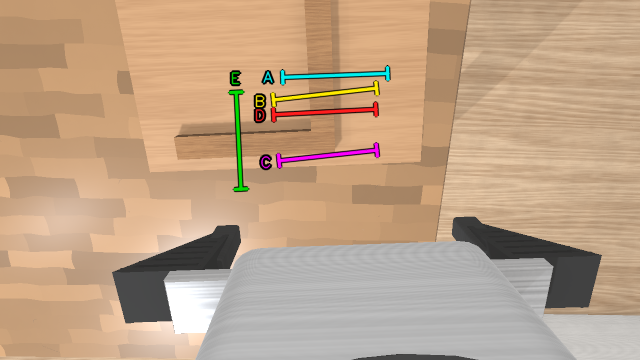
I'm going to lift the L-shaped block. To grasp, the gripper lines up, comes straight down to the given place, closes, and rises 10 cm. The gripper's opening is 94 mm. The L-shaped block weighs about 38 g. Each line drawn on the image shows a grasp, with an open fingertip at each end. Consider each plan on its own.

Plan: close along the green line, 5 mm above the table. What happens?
It's held firmly, and lifts cleanly.

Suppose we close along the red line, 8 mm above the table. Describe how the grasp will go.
It's held firmly, and lifts cleanly.

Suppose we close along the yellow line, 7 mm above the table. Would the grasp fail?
No
